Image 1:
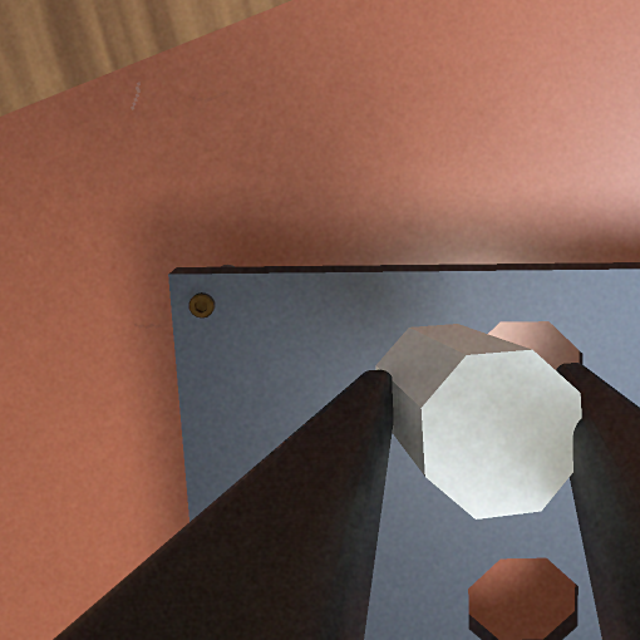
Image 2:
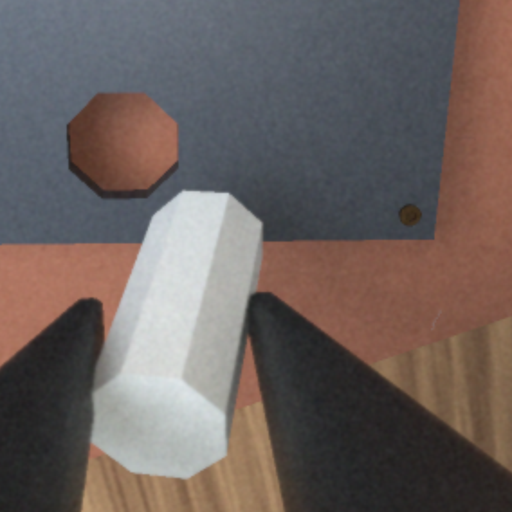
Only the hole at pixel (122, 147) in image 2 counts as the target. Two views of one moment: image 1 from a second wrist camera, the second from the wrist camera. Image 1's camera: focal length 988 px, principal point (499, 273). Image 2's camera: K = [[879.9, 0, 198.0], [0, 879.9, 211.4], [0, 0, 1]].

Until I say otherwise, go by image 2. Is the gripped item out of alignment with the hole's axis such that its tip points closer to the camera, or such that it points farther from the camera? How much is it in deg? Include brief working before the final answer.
If it were straight, the gripped item would be seen about 23° from end-on
It's seen about 37° from end-on
Its rear end leans 37 - 23 = 14° farther from the camera, so its tip points closer to the camera
Answer: 14 degrees closer

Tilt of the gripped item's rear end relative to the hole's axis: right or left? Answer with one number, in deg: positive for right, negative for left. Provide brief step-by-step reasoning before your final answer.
Tip at (207, 237)
30 mm back along its center line: (173, 361)
If it were straight, that would be at (218, 324)
The difference has a component of 43.7 px left
At about 7.28 px/mm, that's 43.7 / 7.28 = 6.0 mm
Its rear end leans asin(6.0 / 30) = 12° that way, so its tip points right
Answer: -12

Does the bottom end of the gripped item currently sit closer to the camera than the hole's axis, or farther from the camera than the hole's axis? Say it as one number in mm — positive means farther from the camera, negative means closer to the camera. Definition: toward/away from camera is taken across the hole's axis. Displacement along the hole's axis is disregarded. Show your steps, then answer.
Image 2: tip at (207, 237), hole at (122, 147)
Image 1: tip at (436, 385), hole at (524, 377)
Let g be the gap along the axis, d the offset away from image 2's camera, and s the offset to the right in image 2
s ≈ 15.1 mm
In image 2 it looks 12.9 mm out along the axis: 0.3 g + 0.94 d - 0.14 s = 12.9
In image 1 it looks -1.2 mm out along the axis: 0.35 g - 0.92 d - 0.17 s = -1.2
Solving: g = 25.0 mm, d = 8.0 mm
Answer: 8.0

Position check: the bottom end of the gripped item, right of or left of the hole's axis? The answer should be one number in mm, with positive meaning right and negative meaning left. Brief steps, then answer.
Tip at (207, 237), hole at (122, 147)
Gap along the axis ≈ 25.2 mm
Pushed straight in, it lands at (201, 187)
Its miss has a component of 78.6 px right
Scale that way ≈ 5.22 px/mm
Offset = 78.6 / 5.22 = 15.1 mm
Answer: 15.1
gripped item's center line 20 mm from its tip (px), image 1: (463, 404)
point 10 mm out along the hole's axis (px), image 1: (528, 397)
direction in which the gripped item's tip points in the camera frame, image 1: [-0.24, -0.02, 0.97]
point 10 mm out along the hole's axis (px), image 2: (120, 163)
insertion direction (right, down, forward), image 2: [-0.04, -0.36, 0.93]
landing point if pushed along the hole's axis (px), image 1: (440, 334)

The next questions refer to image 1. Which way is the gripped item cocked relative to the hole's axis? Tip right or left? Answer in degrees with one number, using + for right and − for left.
-12

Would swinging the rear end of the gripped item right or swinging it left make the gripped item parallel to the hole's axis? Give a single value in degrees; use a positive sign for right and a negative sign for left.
-12
